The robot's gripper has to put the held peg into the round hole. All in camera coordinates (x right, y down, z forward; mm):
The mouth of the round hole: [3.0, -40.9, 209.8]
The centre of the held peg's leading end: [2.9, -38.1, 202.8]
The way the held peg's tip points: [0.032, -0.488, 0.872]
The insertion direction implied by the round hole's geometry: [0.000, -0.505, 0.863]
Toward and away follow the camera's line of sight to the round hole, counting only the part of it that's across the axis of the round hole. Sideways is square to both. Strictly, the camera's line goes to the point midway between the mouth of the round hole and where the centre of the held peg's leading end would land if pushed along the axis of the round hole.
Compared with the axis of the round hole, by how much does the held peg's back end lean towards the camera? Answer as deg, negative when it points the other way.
1.2

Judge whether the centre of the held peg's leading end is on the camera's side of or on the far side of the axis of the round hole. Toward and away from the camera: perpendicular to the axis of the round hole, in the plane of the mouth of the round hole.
Camera's side

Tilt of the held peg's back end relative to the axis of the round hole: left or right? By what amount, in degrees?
1.8° left
